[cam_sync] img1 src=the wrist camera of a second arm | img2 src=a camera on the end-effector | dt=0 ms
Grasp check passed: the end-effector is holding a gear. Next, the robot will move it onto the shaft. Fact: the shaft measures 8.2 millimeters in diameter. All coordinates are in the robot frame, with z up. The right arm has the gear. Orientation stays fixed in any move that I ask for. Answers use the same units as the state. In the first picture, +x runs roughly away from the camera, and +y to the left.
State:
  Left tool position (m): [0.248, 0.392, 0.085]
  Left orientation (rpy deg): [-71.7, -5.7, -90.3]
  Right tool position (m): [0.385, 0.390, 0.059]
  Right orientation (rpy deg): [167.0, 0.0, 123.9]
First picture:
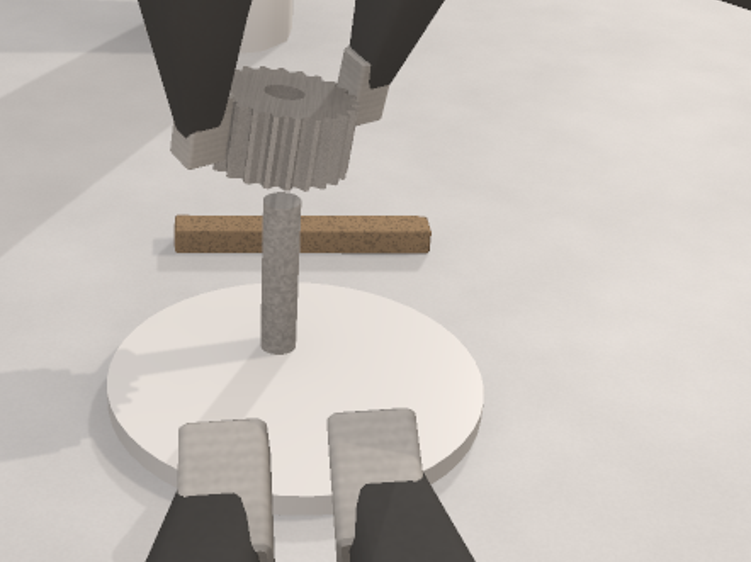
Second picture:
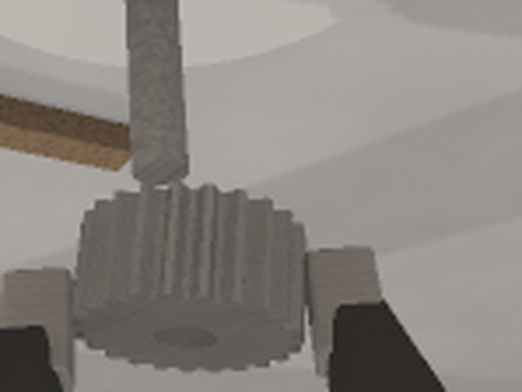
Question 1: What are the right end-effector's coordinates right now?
[0.385, 0.390, 0.059]
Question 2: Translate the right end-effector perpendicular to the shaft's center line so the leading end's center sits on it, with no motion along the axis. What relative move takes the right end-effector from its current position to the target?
[0.005, -0.002, 0.000]
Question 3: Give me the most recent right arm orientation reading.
[167.0, 0.0, 123.9]
